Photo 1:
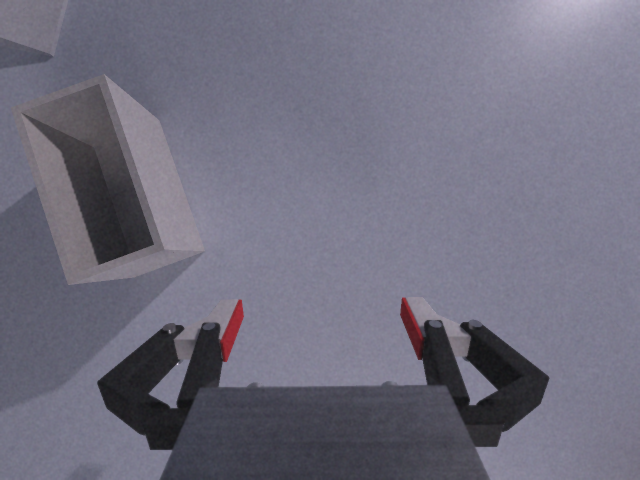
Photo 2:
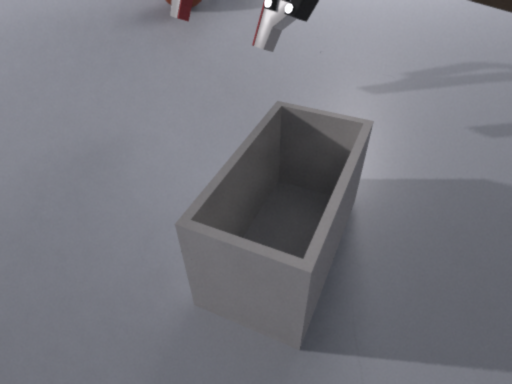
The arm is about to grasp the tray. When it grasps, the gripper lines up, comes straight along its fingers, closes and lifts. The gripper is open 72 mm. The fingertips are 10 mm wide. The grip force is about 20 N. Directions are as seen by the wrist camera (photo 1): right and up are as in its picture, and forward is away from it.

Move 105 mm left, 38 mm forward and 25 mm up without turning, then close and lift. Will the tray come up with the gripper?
Yes.

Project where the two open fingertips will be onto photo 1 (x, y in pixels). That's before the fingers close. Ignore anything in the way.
(78, 249) and (202, 248)

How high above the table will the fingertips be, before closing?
28 mm

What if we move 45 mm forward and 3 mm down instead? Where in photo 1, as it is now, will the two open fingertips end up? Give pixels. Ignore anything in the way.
(261, 296) and (381, 295)

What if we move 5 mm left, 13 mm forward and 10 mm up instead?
(239, 282) and (384, 280)

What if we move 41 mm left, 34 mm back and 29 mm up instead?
(100, 245) and (307, 243)
